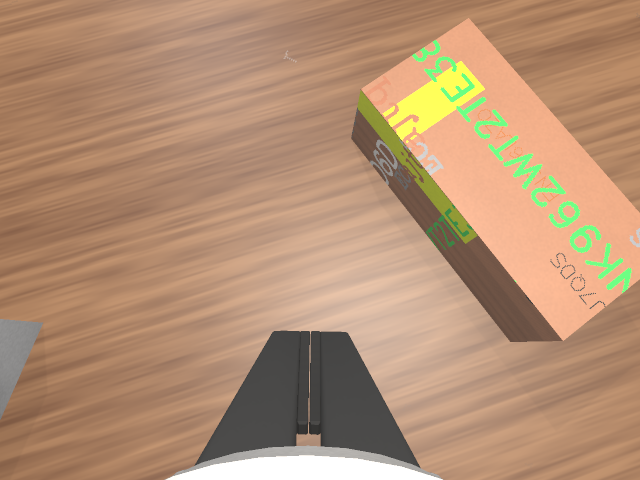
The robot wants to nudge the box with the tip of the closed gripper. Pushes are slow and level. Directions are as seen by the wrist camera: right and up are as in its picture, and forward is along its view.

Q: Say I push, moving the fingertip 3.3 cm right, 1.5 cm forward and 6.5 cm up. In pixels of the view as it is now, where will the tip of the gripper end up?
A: [427, 93]

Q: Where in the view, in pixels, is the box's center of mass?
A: [490, 187]

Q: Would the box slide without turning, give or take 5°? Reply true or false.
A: false
